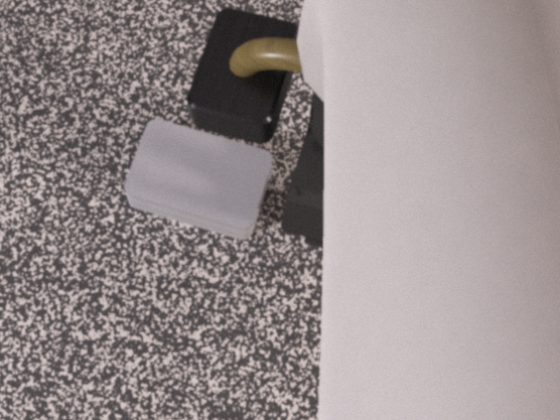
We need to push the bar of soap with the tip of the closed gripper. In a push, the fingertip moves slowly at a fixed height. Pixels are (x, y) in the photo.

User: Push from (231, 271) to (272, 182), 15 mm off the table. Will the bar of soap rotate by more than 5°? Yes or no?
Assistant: Yes
